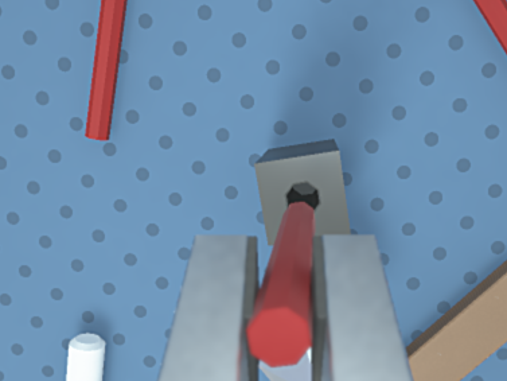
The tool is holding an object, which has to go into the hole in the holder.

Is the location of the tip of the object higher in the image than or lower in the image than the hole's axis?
Lower
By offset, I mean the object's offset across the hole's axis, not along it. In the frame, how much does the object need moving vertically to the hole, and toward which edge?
2.2 mm, toward the top edge
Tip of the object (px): (299, 217)
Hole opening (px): (302, 199)
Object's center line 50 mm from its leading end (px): (289, 273)
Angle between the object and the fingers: 31°
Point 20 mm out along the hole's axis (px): (300, 213)
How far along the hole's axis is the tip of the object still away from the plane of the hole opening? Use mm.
Can't tell exactly when looking along the axis: about 7 to 24 mm. A side view would settle it.
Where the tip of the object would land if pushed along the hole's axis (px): (301, 207)
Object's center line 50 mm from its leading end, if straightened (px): (290, 274)
